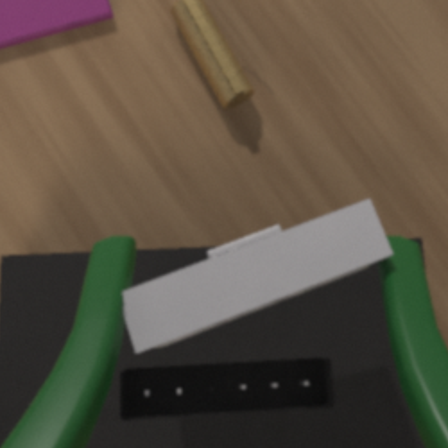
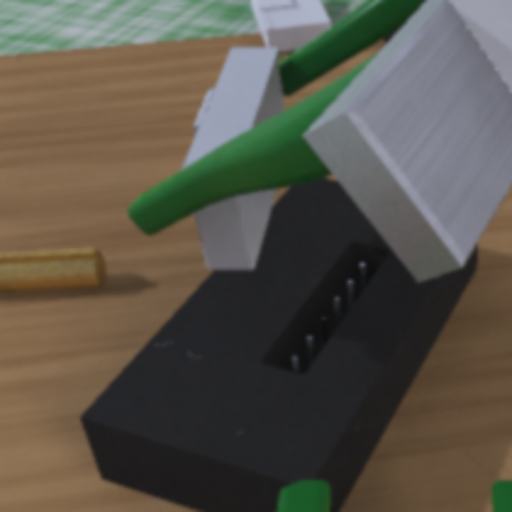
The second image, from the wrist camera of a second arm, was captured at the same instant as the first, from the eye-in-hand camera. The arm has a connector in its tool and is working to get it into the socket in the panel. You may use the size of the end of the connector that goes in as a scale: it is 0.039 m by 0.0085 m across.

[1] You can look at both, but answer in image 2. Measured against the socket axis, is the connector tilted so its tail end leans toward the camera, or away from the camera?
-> toward
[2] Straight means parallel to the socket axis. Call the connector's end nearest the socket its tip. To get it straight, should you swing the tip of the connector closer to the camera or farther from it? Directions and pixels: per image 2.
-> closer
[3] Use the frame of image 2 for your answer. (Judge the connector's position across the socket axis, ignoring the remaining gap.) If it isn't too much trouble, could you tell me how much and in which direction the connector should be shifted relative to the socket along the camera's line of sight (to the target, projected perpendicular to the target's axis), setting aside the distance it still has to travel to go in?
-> 13.3 mm toward the camera
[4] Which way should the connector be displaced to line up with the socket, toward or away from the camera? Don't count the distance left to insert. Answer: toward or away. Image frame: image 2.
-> toward
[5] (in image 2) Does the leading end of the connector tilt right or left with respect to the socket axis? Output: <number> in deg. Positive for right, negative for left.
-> +1.9
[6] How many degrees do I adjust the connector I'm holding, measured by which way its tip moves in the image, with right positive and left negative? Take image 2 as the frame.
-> -1.9°
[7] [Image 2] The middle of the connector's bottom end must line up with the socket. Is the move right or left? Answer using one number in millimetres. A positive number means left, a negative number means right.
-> -12.3
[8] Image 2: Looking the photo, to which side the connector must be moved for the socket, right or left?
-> Right
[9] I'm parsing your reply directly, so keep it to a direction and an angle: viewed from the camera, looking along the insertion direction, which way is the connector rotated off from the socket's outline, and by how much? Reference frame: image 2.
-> counterclockwise 17.5°
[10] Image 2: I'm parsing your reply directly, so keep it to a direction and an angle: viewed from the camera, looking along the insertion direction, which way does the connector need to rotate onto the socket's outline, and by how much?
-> clockwise 17.5°
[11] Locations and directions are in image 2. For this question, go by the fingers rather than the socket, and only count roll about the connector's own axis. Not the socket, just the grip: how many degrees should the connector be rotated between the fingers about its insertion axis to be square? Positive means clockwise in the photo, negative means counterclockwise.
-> 20.5°
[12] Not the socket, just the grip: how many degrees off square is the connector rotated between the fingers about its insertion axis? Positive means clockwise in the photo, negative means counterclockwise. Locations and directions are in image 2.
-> -20.5°
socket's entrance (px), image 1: [227, 388]
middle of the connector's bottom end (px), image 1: [256, 283]
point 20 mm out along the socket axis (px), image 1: [234, 392]
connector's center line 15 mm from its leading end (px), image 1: [256, 276]
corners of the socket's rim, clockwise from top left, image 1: [120, 368], [331, 356], [335, 407], [119, 421]
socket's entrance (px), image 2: [329, 302]
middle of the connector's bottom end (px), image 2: [251, 201]
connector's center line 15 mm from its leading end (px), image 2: [238, 134]
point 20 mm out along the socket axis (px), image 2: [321, 215]
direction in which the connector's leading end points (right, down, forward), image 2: [0.03, 0.70, 0.71]
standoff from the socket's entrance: 15.9 mm
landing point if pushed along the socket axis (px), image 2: [261, 268]
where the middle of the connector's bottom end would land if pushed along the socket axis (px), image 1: [249, 290]
